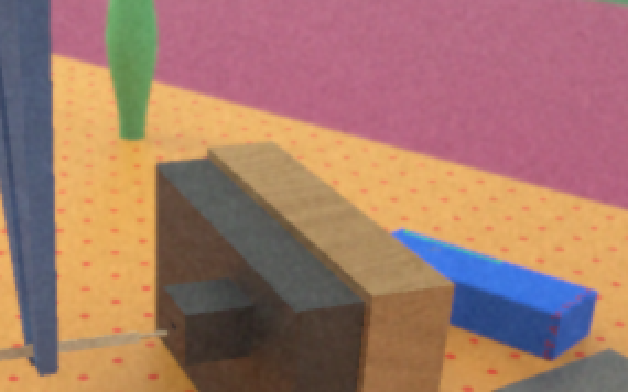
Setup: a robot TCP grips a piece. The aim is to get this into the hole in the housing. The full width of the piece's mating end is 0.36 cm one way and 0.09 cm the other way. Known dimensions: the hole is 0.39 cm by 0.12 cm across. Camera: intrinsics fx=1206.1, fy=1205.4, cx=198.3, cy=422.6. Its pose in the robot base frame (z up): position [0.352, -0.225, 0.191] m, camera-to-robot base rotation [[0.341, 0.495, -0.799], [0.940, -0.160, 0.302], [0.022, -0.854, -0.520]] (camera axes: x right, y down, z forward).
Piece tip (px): [165, 333]
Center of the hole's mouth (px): [173, 325]
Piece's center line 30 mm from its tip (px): [31, 350]
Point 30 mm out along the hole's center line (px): [42, 344]
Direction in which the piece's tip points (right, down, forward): [0.95, -0.15, 0.28]

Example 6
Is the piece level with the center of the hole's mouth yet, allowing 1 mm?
No
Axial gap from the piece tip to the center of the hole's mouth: 2.9 mm
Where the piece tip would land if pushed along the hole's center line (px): [178, 331]
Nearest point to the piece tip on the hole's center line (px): [161, 327]

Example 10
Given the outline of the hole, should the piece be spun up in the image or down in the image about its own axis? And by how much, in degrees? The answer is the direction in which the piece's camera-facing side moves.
Can't tell exactly from this view: probably between 13° up and 50° down. I'd look again from closer, or from another side.

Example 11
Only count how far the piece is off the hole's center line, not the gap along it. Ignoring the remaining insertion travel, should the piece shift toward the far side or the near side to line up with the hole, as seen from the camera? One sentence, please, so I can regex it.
It should shift toward the far side.

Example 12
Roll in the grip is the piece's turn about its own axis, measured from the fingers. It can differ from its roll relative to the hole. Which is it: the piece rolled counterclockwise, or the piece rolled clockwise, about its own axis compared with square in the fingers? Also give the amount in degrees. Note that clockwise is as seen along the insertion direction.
Hard to tell from this view: probably between 36° clockwise and 28° counterclockwise. I'd look again from closer, or from another side.

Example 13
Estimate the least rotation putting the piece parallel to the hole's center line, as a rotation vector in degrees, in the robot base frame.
[0, 0, 2]

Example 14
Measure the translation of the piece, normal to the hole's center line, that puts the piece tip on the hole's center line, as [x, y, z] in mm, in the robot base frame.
[-3.3, 0.0, -0.2]

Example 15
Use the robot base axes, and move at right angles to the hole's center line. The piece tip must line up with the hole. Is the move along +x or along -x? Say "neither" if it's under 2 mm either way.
-x

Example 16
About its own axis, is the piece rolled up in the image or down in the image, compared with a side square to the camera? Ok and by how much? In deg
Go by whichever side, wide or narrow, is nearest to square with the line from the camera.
Unclear from this view: probably between 46° up and 18° down. A closer look or another angle would help.

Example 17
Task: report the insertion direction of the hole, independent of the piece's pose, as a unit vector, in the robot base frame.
[0.00, 1.00, 0.00]
